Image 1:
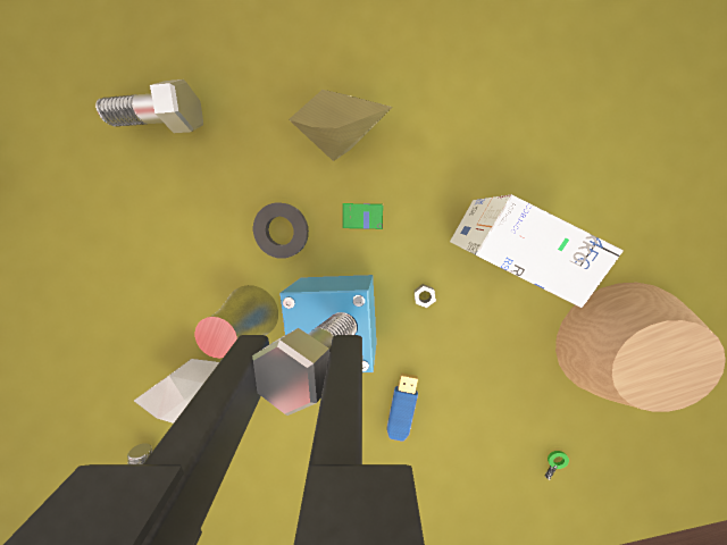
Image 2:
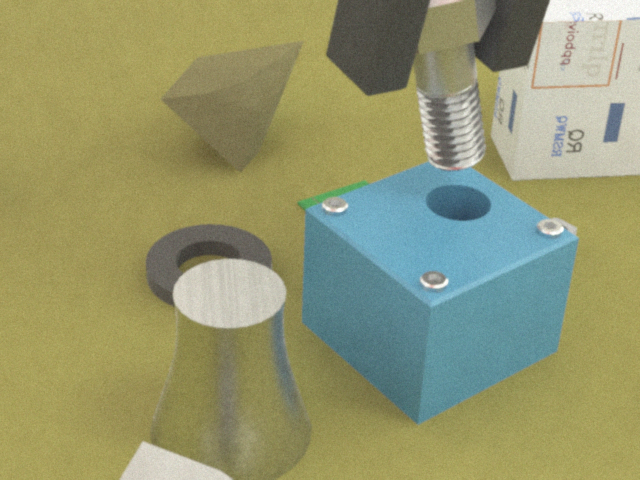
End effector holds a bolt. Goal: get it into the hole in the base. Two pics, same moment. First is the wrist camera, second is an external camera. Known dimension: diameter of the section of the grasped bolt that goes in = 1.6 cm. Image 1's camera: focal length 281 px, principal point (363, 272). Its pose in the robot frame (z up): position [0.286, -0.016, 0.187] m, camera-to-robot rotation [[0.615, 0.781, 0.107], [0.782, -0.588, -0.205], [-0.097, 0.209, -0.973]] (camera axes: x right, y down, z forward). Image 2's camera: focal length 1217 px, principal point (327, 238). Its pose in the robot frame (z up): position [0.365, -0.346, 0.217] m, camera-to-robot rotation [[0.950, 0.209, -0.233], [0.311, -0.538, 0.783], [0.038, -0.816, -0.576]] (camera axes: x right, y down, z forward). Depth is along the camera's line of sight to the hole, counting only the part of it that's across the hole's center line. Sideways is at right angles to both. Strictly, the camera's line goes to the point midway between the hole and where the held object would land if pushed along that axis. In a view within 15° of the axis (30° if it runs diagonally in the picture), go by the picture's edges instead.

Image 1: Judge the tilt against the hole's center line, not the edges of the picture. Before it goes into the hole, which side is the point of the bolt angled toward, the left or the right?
It's angled toward the right.
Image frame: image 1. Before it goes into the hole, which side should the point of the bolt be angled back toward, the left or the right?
It should be angled back toward the left.
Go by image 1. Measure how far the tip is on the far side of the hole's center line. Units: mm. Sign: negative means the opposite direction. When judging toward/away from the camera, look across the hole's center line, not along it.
-6
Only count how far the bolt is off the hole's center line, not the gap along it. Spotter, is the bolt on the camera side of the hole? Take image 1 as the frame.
Yes
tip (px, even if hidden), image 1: (343, 326)
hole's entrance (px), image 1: (342, 327)
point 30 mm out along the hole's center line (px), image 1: (331, 352)
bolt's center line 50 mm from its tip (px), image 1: (288, 374)
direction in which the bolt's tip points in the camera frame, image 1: [0.33, -0.17, 0.93]
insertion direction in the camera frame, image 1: [0.10, -0.21, 0.97]
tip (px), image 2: (456, 153)
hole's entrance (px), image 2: (458, 202)
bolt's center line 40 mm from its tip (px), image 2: (439, 25)
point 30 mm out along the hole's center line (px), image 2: (470, 103)
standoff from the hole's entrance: 11 mm
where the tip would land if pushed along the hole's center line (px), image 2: (452, 190)
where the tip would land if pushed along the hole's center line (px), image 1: (346, 318)
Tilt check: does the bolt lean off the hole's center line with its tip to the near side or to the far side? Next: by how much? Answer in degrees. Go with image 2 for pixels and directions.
far side, 7.9°
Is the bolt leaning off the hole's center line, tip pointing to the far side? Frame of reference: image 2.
yes
